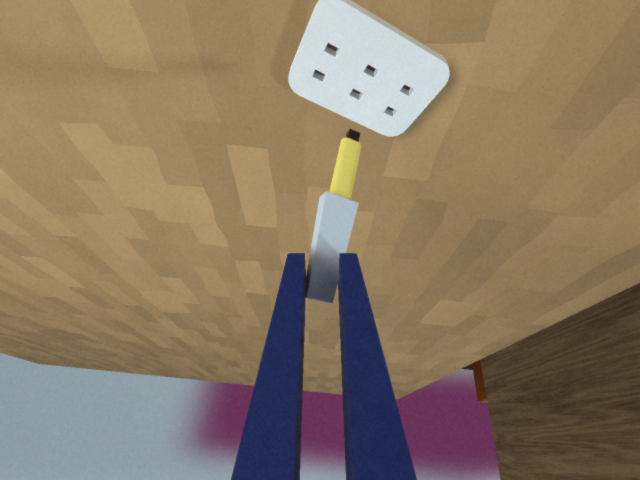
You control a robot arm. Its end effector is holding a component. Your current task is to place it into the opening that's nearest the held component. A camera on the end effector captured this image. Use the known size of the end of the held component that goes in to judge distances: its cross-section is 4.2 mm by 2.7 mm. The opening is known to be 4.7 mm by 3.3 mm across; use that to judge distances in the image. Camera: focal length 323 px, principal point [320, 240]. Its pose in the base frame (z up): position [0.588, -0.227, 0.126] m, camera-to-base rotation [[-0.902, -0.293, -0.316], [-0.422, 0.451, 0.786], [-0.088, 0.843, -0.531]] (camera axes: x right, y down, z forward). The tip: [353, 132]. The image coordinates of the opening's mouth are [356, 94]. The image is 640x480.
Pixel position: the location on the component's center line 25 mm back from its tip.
[340, 195]

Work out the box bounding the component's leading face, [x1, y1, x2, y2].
[346, 128, 360, 136]

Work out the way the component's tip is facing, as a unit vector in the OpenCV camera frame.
[0.21, -0.94, 0.27]

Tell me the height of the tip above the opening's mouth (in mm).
26

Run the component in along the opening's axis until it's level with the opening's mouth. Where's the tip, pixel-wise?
[355, 89]

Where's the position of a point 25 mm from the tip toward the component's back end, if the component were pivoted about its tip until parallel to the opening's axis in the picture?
[351, 184]

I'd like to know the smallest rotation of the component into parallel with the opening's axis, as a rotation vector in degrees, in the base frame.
[18, 0, 0]

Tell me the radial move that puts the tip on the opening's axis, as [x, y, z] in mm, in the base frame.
[-1.3, 1.7, 0.0]

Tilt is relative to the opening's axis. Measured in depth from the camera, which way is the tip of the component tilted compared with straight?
Toward the camera

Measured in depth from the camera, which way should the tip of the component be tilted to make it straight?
Away from the camera

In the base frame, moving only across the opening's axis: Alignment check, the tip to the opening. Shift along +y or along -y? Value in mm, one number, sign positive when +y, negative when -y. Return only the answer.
2

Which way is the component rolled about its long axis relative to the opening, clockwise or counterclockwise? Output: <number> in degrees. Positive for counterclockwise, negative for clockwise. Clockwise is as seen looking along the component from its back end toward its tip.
2

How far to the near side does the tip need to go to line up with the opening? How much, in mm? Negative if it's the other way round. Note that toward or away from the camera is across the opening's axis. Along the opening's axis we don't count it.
-2

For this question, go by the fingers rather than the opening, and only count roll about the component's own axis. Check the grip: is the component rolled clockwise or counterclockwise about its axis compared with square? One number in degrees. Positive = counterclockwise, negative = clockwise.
-21

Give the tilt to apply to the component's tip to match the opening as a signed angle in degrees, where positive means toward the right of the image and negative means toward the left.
-8°

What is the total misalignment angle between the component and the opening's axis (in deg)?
18
